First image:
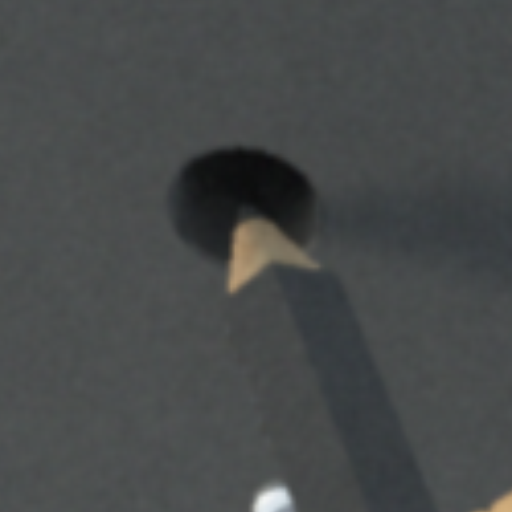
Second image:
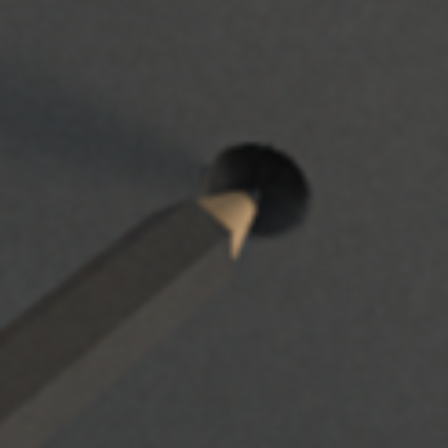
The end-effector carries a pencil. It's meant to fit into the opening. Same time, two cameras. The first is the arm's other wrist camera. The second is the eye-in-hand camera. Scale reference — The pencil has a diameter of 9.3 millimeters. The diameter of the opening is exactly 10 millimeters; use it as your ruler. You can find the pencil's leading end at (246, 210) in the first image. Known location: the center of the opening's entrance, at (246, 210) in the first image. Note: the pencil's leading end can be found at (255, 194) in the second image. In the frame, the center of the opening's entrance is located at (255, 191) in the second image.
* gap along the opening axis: 0 mm
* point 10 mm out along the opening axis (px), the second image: (233, 245)
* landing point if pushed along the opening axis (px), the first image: (246, 208)
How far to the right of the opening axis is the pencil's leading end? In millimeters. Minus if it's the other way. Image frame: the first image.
0
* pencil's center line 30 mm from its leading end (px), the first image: (347, 468)
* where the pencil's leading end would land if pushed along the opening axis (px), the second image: (255, 193)
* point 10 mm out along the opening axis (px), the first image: (236, 286)
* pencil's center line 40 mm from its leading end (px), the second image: (34, 374)
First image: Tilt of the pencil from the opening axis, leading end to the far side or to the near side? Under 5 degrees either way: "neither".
neither
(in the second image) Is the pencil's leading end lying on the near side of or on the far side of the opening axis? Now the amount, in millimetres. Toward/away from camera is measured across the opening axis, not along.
0 mm
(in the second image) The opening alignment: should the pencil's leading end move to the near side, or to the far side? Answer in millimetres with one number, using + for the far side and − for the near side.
0
